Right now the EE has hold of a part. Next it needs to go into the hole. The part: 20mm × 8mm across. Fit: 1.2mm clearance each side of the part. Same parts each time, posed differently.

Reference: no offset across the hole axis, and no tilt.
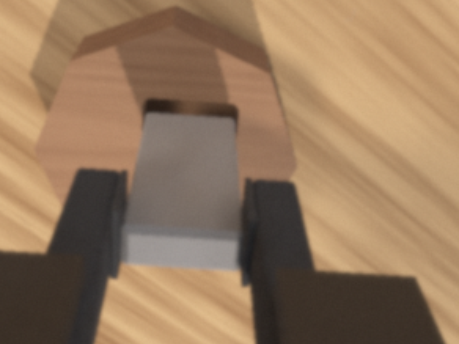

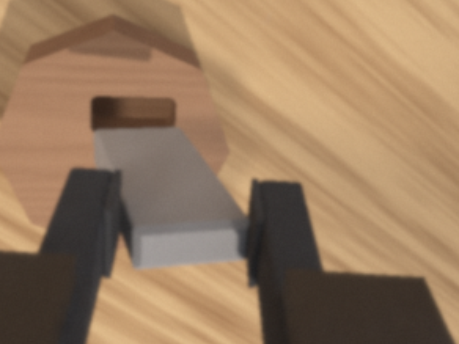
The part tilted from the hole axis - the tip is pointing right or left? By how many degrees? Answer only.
Left, 8°
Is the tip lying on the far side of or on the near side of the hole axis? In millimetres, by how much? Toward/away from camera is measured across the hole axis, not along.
Near side, 2.6 mm
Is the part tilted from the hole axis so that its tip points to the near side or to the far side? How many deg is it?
Far side, 2°
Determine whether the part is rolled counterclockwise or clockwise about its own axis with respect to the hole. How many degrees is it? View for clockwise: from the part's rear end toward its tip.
0°
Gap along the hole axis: 25.9 mm

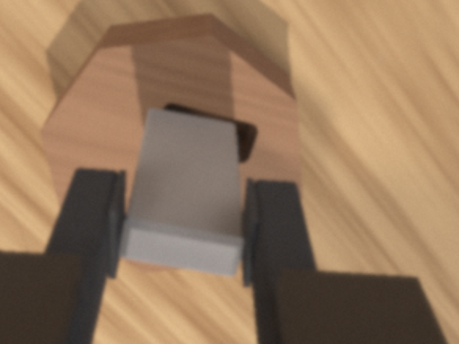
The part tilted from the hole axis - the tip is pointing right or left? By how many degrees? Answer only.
0°
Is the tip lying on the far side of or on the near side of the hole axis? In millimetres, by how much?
Near side, 0.9 mm
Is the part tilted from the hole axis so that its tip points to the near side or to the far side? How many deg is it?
0°
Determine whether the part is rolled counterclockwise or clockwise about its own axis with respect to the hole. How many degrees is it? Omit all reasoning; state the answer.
Counterclockwise, 4°
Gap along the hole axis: 0.1 mm

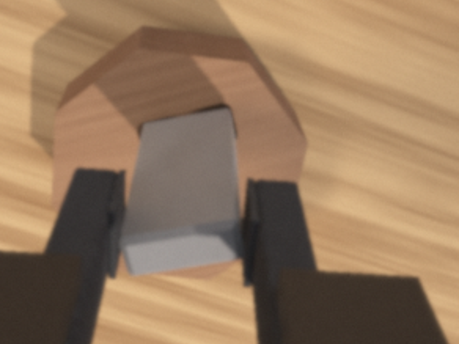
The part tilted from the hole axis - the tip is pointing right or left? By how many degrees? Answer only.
Right, 2°
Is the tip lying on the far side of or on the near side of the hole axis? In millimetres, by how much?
Near side, 1.8 mm
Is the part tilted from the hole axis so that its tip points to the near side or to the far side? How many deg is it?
0°
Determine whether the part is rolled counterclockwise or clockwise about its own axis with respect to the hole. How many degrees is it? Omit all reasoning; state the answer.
Clockwise, 3°
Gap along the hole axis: 2.2 mm

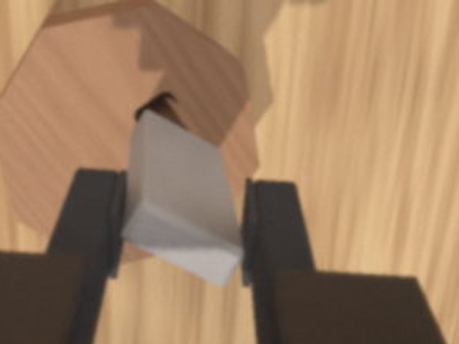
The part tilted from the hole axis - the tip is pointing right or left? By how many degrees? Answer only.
Right, 5°
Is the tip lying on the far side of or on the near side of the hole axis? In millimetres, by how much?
Far side, 0.1 mm
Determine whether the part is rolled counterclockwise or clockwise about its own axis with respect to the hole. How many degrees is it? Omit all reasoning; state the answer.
Counterclockwise, 26°
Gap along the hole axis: 1.3 mm

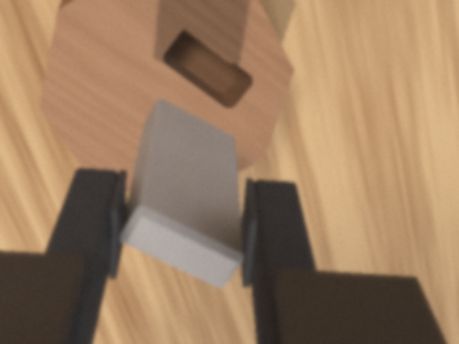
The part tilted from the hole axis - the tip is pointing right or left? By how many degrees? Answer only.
Right, 7°
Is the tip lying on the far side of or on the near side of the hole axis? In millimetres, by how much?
Far side, 6.5 mm
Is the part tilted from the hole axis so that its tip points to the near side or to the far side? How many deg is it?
0°
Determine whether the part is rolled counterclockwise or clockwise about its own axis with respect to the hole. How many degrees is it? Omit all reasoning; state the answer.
Counterclockwise, 9°
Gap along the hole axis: 17.5 mm

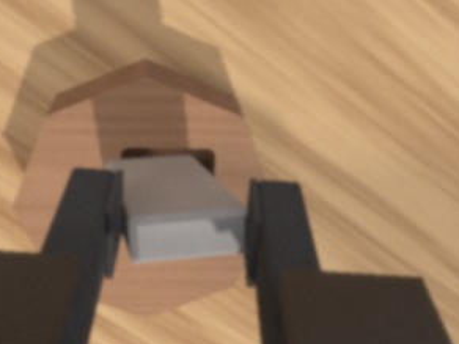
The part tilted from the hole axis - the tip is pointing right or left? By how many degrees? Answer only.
Left, 8°
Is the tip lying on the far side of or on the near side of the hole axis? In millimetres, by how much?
Near side, 0.4 mm
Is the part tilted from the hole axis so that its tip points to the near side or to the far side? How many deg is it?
Far side, 9°
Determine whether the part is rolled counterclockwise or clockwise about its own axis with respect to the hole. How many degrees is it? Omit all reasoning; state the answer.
Counterclockwise, 2°
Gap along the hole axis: 3.7 mm

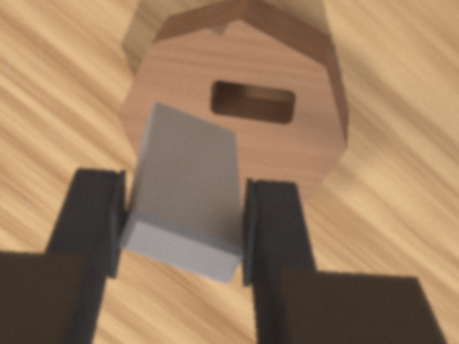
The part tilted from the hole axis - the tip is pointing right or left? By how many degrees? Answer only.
Left, 8°
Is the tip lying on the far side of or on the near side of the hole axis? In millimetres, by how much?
Near side, 3.5 mm
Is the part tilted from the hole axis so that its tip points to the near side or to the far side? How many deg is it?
Far side, 10°
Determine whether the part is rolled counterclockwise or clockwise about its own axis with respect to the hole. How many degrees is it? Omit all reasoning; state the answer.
Clockwise, 19°
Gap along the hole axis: 28.6 mm
